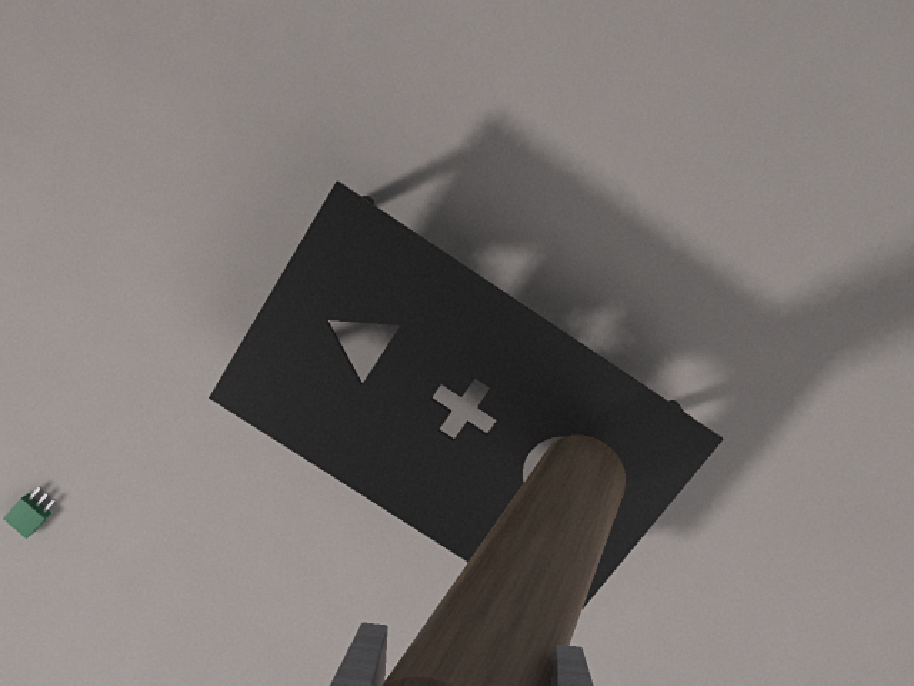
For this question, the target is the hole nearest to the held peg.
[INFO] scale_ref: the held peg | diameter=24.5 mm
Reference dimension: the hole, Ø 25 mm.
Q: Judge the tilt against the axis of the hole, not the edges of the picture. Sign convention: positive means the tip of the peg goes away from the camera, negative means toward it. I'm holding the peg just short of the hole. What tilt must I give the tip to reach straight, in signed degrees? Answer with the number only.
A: -4.4

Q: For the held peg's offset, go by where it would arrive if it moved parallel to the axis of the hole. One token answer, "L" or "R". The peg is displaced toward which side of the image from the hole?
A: R

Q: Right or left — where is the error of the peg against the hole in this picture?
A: Right

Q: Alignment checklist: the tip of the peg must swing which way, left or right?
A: left

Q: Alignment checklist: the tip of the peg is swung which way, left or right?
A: right

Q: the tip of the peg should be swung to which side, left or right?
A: left

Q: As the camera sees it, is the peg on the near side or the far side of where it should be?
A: the near side
